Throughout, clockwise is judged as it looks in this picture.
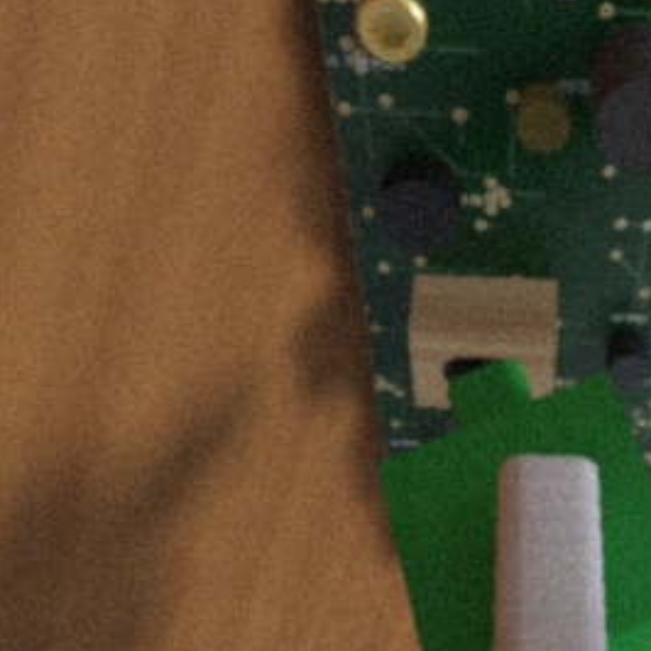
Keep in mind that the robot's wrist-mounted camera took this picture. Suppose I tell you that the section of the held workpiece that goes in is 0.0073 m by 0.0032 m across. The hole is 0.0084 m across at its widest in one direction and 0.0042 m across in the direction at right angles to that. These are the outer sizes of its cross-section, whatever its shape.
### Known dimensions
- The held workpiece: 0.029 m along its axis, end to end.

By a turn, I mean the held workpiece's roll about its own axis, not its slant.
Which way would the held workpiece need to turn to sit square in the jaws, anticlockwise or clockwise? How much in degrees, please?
Clockwise, 19.5°
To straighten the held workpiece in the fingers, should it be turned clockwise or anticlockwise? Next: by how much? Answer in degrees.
Clockwise, 19.5°
